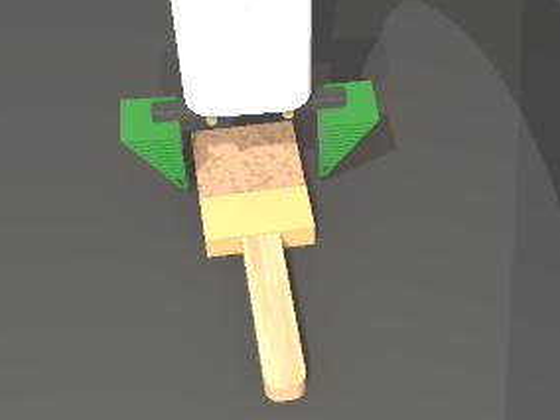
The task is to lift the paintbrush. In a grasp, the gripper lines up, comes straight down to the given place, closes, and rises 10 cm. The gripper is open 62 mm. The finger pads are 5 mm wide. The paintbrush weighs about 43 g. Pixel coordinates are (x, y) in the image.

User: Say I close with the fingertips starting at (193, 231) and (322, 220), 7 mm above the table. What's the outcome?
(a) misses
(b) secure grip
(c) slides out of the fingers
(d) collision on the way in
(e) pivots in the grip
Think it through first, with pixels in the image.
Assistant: Way in: clear.
The fingers overlap it by 6 mm from their tips.
Width at the pads: 51 mm
Once gripped, the pads press on it head-on.
Weight: about 43 g
Center of mass: (258, 227), 2 mm horizontally from the middle of where it's gripped
The pads can hold that.
Answer: b
